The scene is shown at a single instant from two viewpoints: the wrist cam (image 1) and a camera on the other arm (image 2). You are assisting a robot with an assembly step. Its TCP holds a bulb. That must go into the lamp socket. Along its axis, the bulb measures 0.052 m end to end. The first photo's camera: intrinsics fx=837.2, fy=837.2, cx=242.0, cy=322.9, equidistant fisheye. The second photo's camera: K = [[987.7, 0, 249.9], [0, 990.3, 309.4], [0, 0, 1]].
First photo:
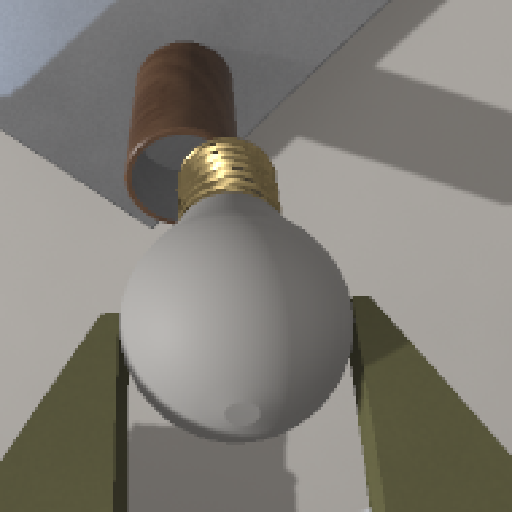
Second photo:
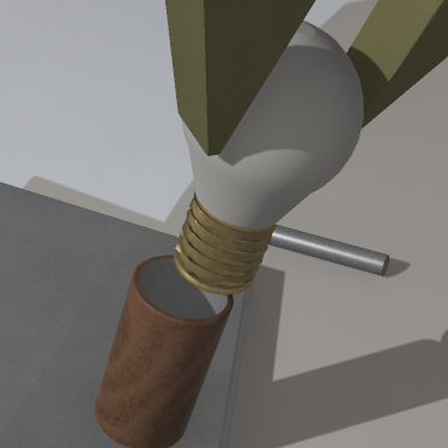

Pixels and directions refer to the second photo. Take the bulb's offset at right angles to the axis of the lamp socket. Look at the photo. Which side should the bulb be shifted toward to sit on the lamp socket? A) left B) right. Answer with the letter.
A
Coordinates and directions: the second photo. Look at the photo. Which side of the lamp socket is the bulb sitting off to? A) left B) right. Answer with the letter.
B
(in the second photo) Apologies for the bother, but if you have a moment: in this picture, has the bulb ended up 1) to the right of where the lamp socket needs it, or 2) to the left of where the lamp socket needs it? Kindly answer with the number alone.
1
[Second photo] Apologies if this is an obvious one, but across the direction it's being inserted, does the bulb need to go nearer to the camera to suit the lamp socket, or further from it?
nearer
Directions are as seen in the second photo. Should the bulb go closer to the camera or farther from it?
Closer
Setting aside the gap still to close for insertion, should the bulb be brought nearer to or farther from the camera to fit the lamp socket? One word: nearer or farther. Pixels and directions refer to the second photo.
nearer
